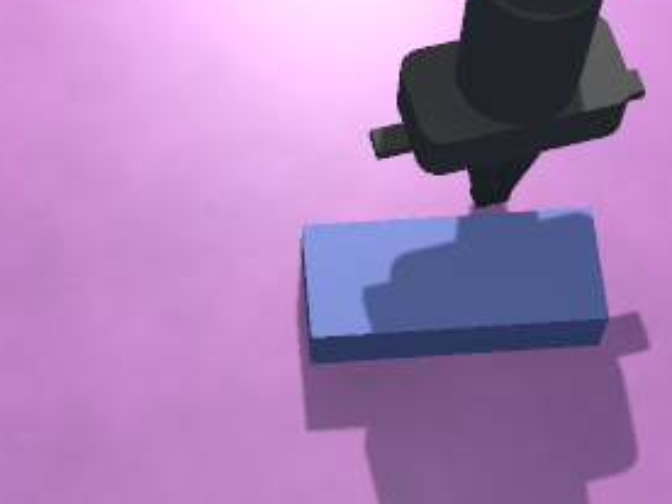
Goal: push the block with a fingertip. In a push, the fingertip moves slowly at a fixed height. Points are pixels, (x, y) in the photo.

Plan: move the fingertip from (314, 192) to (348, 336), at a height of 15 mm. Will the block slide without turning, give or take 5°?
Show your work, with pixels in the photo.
In the photo, it goes mostly down.
The center of mass is at (451, 285).
The push's line passes left of the center of mass.
Pushing down, left of the center of mass, turns it counterclockwise.
Answer: No
